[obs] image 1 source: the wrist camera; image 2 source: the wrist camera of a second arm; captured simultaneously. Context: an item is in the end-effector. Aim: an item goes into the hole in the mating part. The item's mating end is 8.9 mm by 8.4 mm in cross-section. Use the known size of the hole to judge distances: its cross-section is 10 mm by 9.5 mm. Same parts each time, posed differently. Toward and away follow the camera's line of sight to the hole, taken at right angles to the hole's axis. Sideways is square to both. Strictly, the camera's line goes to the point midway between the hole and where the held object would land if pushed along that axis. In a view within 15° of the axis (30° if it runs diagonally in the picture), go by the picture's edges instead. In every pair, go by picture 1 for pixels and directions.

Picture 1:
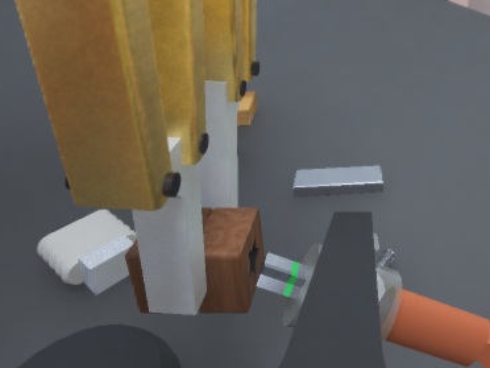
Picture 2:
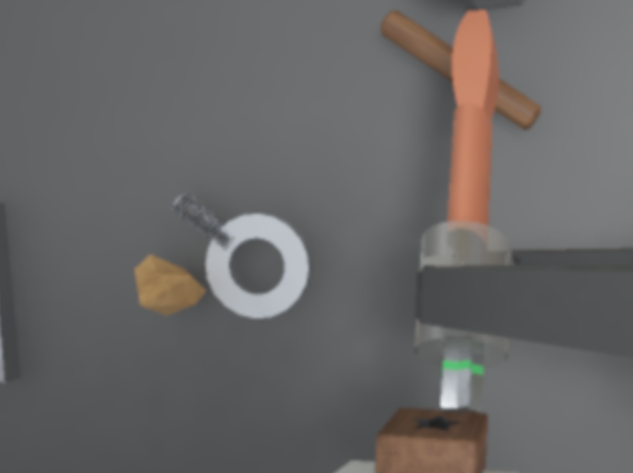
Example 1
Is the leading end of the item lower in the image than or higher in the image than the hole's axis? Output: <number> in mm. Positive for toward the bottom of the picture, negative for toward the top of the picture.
2.9
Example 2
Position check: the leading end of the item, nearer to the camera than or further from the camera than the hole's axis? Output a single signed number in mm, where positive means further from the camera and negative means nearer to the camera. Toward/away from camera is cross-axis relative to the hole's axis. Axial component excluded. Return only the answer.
-3.6
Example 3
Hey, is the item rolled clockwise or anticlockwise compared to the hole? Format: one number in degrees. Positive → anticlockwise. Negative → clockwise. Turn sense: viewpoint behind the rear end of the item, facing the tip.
-6
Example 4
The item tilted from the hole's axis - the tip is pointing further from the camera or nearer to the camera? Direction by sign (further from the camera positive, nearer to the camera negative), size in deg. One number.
-23

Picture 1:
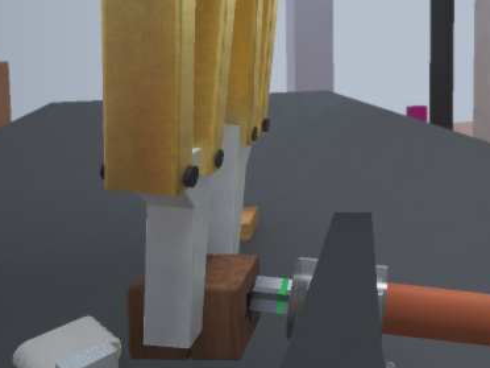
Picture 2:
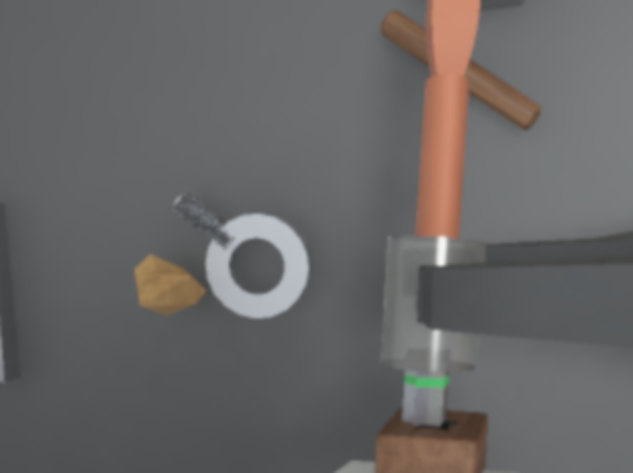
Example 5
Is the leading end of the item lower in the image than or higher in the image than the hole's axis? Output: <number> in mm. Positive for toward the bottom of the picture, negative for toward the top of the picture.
-2.7
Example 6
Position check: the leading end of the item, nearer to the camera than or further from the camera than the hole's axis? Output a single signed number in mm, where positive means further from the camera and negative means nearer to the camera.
0.4
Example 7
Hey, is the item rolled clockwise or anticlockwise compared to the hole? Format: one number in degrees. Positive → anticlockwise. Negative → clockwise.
17
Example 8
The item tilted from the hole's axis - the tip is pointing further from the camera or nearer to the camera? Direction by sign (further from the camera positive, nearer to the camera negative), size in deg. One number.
-3
